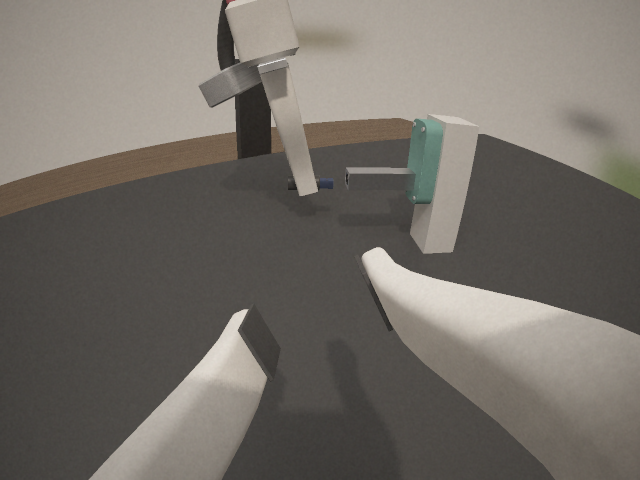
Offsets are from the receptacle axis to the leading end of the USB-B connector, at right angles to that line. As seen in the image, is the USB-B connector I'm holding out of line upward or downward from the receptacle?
downward

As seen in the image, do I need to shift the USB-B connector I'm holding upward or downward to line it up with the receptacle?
upward

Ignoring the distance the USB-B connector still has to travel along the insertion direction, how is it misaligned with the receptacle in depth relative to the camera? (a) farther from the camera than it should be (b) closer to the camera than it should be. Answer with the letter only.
a
